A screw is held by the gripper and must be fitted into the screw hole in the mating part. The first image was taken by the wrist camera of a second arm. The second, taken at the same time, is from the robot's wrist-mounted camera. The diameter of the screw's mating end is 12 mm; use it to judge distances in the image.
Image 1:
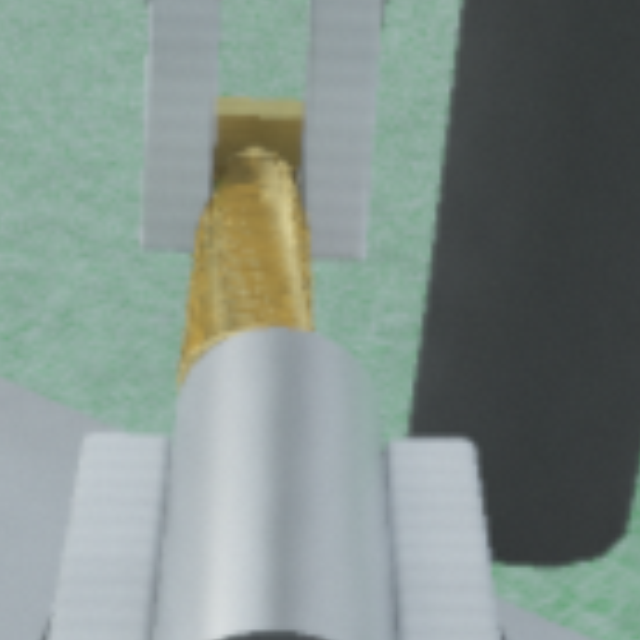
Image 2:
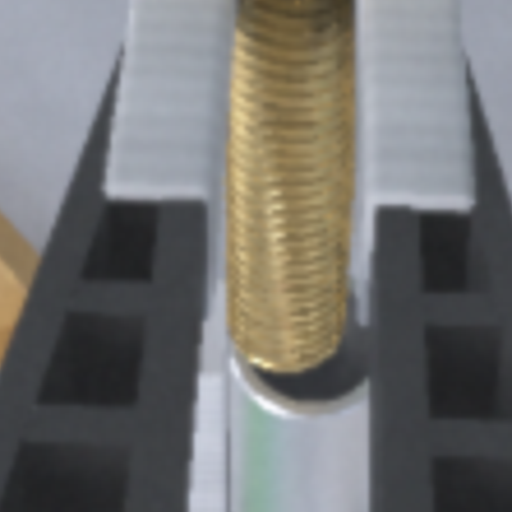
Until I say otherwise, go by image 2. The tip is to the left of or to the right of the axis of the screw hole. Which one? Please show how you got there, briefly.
Tip at [285, 322], screw hole at [312, 339]
Gap along the axis ≈ 3.3 mm
Pushed straight in, it lands at [285, 337]
Its miss has a component of 27.5 px left
Scale that way ≈ 10.04 px/mm
Offset = 27.5 / 10.04 = 2.7 mm
Final answer: left

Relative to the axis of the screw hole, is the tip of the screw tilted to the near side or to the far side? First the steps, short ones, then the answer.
If it were straight, the screw would be seen about 27° from end-on
It's seen about 35° from end-on
Its back end leans 35 - 27 = 8° to the far side, so its tip points to the near side
Final answer: near side
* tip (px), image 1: [246, 395]
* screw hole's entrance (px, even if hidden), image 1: [278, 415]
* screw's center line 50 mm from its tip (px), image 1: [253, 221]
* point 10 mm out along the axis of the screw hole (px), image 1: [279, 357]
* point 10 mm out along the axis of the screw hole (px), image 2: [315, 292]
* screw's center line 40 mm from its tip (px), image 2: [294, 46]
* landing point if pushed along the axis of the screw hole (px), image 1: [245, 415]

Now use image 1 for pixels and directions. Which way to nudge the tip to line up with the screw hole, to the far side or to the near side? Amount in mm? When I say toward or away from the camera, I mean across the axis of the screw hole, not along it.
near side, 0.1 mm
